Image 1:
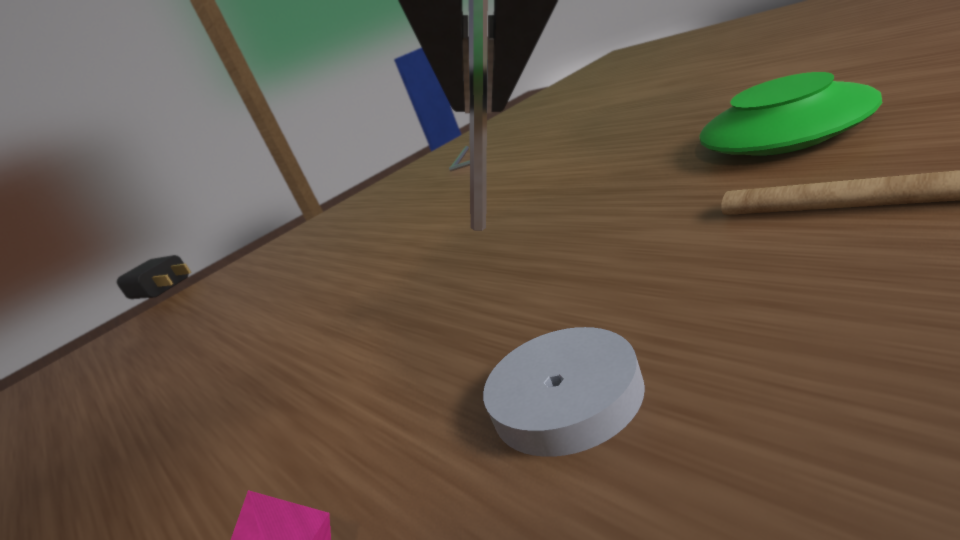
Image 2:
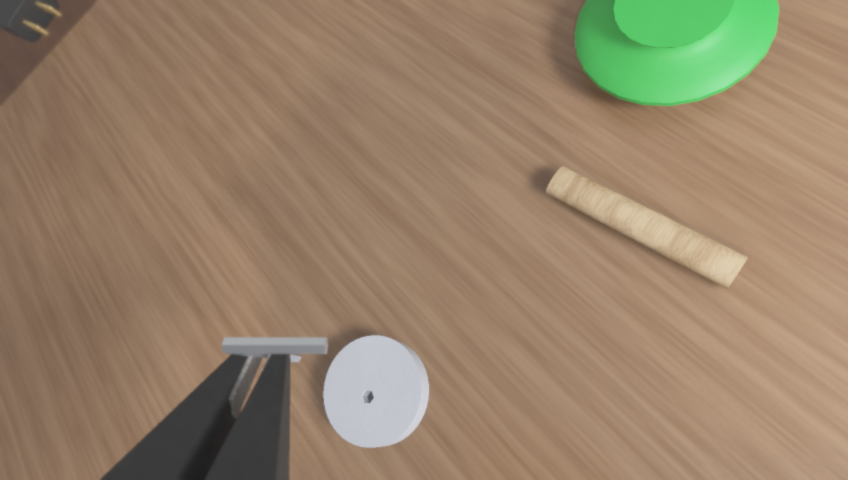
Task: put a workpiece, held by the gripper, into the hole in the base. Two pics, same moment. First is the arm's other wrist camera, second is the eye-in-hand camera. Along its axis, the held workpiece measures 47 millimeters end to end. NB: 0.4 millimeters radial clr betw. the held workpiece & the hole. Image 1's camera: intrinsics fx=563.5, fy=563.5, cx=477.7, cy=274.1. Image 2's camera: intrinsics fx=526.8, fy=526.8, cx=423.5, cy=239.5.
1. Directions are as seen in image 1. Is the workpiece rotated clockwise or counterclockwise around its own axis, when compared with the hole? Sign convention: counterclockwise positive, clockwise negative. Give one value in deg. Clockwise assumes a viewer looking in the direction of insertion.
8

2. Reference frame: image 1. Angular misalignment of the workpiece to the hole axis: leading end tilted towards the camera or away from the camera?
Away

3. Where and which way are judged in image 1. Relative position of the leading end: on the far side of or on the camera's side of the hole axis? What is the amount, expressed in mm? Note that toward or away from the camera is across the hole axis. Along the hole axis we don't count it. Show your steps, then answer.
Image 1: leading end at (478,228), hole at (553,380)
Image 2: leading end at (295,356), hole at (367,396)
Let g be the gap along the axis, d the offset away from image 1's camera, and s the offset to the right in image 1
s ≈ -3.1 mm
In image 1 it looks 32.5 mm out along the axis: 0.81 g + 0.58 d + 0.01 s = 32.5
In image 2 it looks -8.0 mm across the axis (down is positive): -0.98 d - 0.21 s = -8.0
Solving: g = 33.8 mm, d = 8.8 mm
Answer: Far side, 8.8 mm

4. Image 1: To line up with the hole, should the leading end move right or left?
Right

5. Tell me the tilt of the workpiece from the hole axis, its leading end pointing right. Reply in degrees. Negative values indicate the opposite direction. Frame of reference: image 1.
-20

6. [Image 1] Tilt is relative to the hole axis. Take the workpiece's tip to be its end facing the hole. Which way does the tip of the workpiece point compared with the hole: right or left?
Left
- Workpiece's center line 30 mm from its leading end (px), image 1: (478,68)
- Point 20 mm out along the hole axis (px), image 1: (522,299)
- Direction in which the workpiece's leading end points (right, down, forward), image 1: [0.00, 0.88, 0.48]
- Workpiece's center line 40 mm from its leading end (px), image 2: (244,347)
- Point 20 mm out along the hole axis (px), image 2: (334,393)
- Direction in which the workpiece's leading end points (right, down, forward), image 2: [0.00, 0.26, 0.97]
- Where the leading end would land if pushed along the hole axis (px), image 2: (356,368)
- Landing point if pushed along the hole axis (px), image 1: (531,363)

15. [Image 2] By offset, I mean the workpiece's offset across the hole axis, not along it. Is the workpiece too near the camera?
No

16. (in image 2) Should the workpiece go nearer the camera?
Yes
